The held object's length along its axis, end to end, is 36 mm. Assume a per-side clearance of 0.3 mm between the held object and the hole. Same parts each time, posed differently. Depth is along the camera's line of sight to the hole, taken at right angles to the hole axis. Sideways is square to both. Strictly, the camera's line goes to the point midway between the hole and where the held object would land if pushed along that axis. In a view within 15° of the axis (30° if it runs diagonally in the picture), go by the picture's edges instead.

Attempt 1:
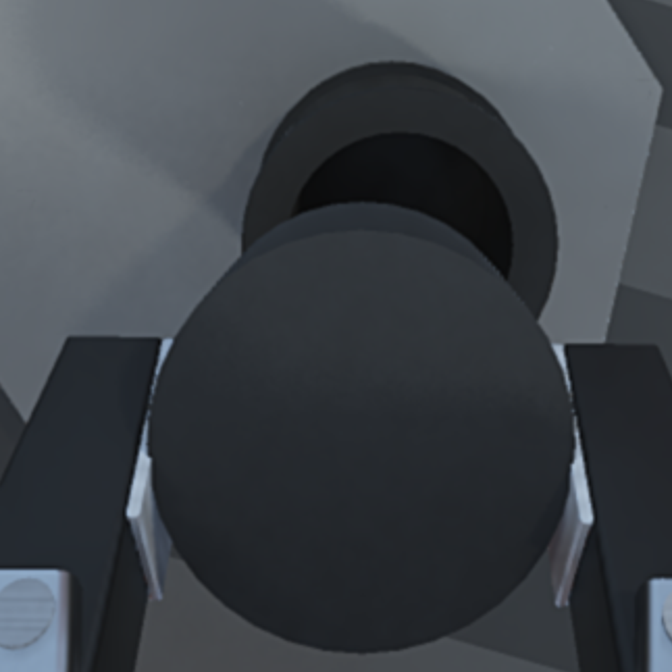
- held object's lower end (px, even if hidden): [363, 313]
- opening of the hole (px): [399, 245]

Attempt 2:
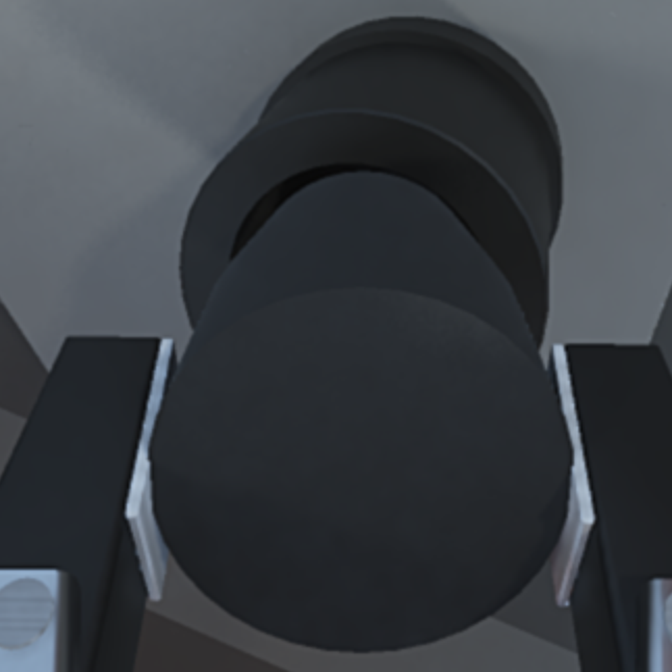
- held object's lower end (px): [363, 273]
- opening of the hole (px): [357, 290]

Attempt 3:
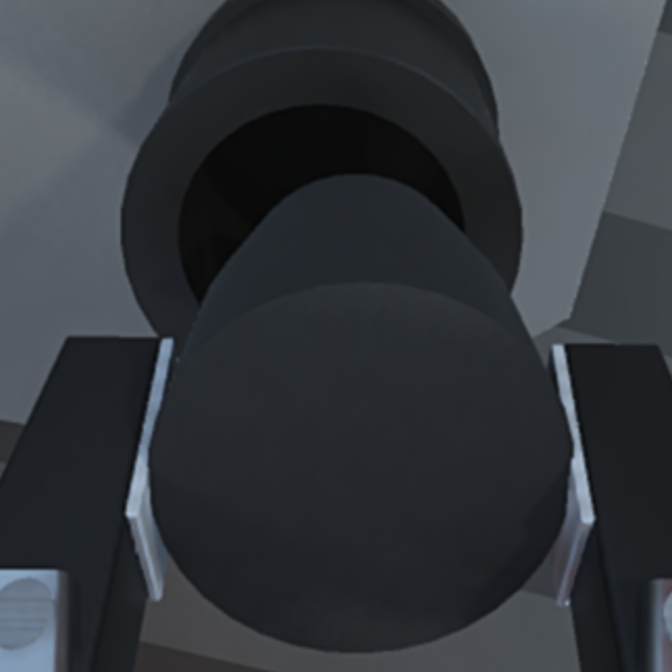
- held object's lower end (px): [355, 276]
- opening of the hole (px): [321, 241]

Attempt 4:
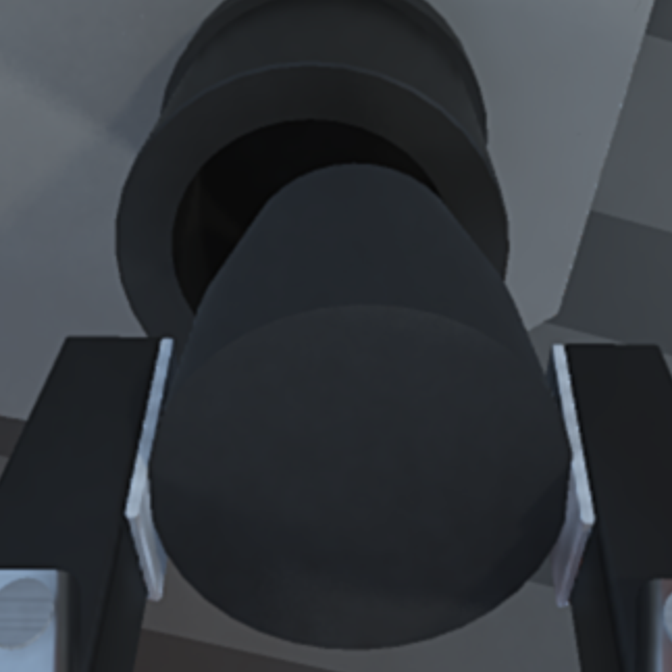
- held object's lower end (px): [354, 263]
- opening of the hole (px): [312, 251]

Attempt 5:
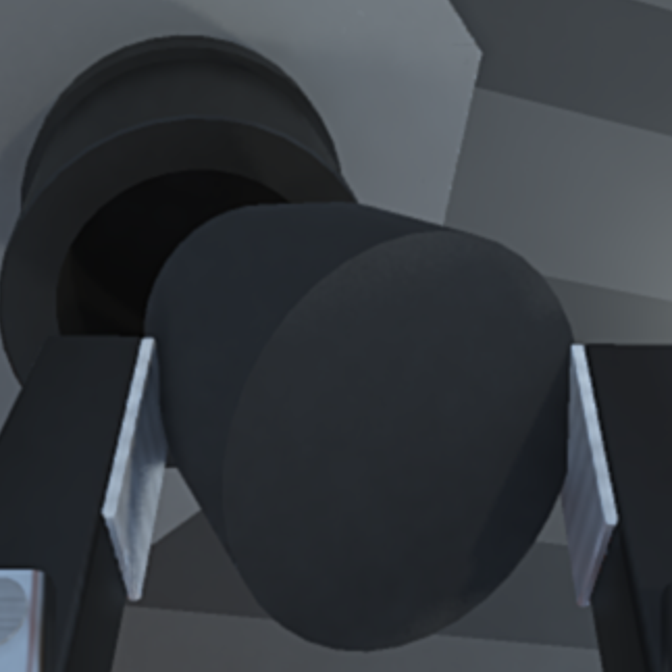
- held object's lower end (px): [253, 315]
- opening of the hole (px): [196, 298]

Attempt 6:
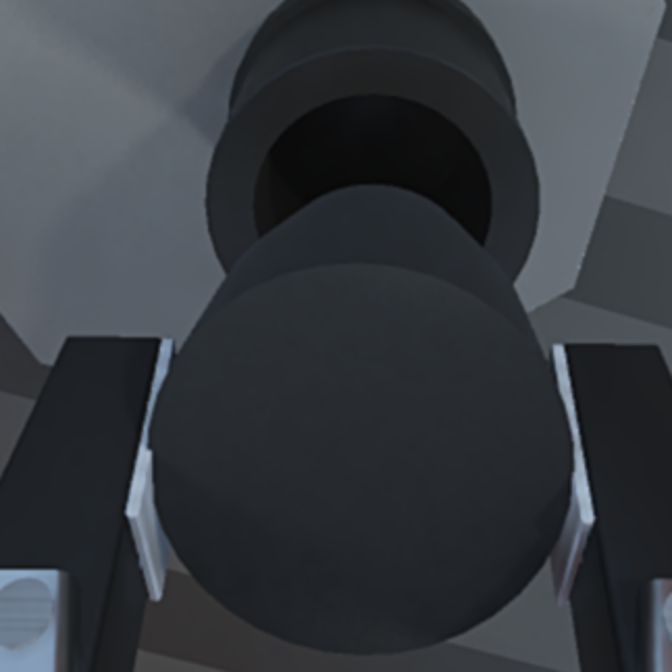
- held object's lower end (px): [373, 289]
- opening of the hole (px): [372, 208]

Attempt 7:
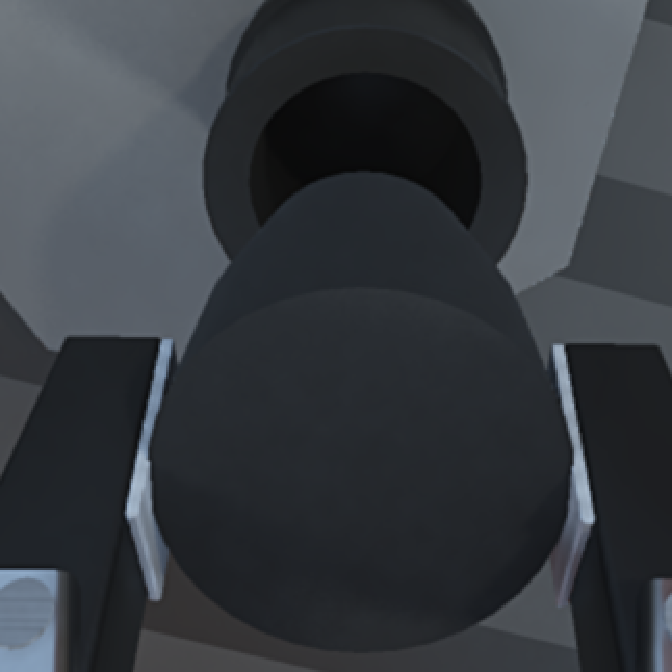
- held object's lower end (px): [363, 273]
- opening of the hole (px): [365, 184]
